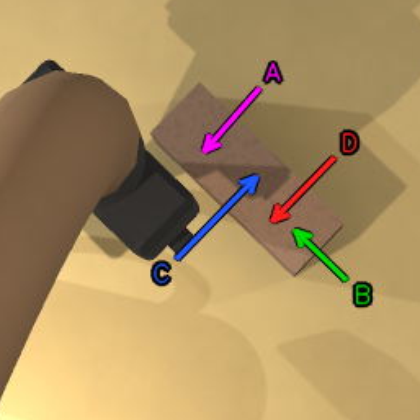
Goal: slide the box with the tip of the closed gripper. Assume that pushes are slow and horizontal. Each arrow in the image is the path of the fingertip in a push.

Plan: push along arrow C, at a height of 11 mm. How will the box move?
It slides along with almost no turn.
